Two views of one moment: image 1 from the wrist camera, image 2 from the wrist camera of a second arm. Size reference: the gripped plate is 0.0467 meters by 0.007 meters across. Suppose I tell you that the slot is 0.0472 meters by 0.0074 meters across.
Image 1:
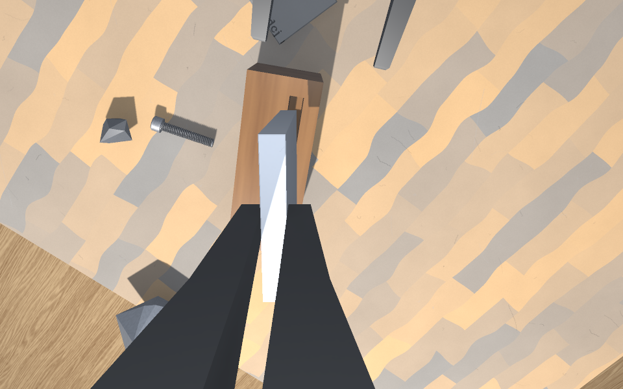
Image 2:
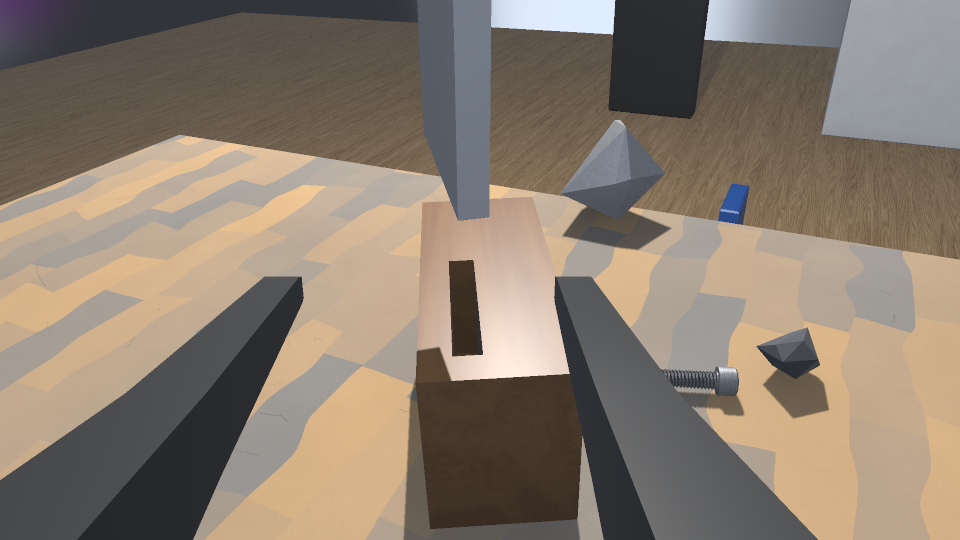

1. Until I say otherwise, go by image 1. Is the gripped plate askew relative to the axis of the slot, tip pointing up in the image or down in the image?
Down
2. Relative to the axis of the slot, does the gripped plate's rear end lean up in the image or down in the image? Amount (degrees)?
5.8 deg up
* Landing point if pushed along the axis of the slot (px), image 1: (291, 142)
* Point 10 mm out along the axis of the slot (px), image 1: (289, 145)
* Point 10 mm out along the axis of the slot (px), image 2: (462, 270)
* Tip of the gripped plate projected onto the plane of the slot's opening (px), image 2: (460, 301)
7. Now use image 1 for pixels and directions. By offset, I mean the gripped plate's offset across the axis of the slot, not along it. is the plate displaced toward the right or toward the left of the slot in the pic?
toward the right
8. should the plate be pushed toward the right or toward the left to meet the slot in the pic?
toward the left
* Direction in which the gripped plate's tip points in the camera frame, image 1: [0.01, -0.27, 0.96]
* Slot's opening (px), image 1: (290, 141)
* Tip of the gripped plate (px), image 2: (453, 171)
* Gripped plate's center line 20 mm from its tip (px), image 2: (451, 91)
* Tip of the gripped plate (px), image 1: (289, 162)
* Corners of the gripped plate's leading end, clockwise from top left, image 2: (423, 133), (449, 130), (489, 217), (457, 221)
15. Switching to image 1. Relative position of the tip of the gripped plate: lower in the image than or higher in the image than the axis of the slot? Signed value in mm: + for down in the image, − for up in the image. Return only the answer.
0.8
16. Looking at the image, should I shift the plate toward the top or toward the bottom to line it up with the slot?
Shift it toward the top of the image.
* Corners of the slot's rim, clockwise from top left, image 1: (289, 95), (304, 97), (290, 183), (276, 181)
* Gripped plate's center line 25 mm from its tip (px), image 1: (286, 174)
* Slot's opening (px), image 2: (464, 302)
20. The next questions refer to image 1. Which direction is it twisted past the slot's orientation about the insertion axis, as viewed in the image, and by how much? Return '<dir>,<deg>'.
counterclockwise,9.4
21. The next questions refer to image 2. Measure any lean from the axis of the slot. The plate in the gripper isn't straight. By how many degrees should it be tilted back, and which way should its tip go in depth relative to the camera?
5.6°, tip toward the camera
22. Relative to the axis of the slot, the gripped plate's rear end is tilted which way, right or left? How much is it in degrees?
1.5 deg right
